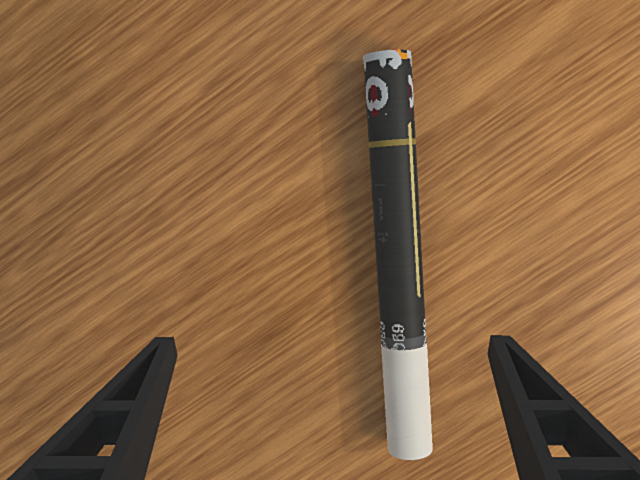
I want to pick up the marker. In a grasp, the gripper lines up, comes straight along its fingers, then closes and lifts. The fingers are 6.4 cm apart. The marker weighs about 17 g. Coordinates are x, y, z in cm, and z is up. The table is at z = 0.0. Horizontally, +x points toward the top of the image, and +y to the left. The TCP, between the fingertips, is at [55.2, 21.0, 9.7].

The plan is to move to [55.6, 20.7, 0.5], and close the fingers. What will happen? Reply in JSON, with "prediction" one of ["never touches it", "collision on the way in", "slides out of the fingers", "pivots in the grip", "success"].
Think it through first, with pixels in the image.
Open fingertips: [254, 254] and [434, 252]
Their height above the table: 0.5 cm
Way in: clear.
The fingers overlap it by 1.3 cm from their tips.
Width at the pads: 1.5 cm
Once gripped, the pads press on it head-on.
Weight: about 17 g
Center of mass: [399, 261]
The pads can hold that.
Answer: {"prediction": "success"}

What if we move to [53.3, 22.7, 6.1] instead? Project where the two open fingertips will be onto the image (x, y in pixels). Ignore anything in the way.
[153, 369] and [389, 368]
